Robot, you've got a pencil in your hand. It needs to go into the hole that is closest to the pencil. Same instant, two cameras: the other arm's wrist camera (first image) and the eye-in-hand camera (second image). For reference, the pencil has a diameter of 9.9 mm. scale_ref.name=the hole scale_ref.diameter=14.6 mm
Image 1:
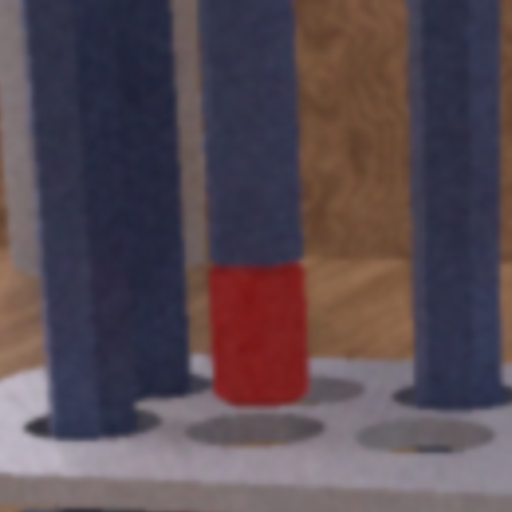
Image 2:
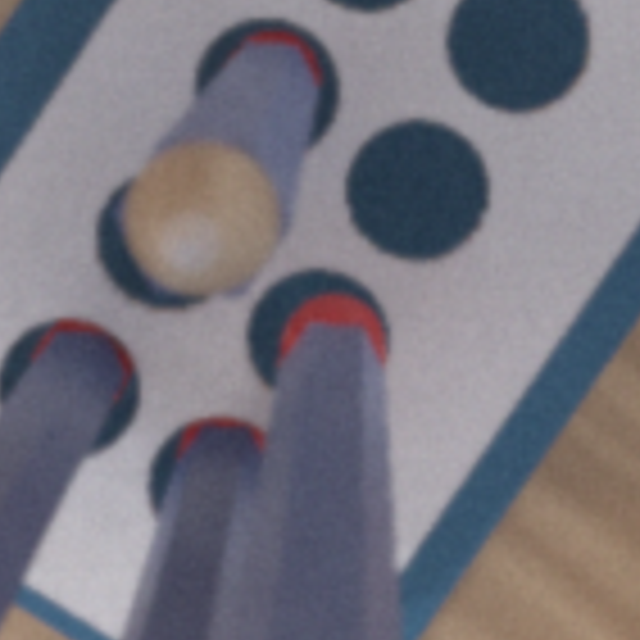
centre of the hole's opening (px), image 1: (255, 429)
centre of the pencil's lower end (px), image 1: (261, 399)
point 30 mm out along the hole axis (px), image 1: (243, 137)
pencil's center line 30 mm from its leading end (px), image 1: (249, 102)
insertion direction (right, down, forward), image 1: [0.02, 0.96, 0.28]
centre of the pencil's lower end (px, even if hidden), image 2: (334, 343)
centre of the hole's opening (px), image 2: (317, 340)
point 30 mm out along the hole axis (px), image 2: (313, 397)
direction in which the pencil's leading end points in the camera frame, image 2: [-0.03, -0.13, 0.99]
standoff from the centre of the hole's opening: 3.5 mm
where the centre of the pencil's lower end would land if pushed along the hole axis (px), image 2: (334, 337)
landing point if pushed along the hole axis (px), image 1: (263, 432)

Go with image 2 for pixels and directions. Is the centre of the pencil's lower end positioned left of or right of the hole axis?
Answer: right

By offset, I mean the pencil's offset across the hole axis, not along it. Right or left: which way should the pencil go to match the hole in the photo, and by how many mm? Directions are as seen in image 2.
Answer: Left, 1.7 mm

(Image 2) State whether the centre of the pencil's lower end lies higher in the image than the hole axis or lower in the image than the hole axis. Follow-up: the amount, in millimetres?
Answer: higher, 0.3 mm

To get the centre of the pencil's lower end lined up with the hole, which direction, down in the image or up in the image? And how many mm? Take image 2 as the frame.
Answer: down, 0.3 mm
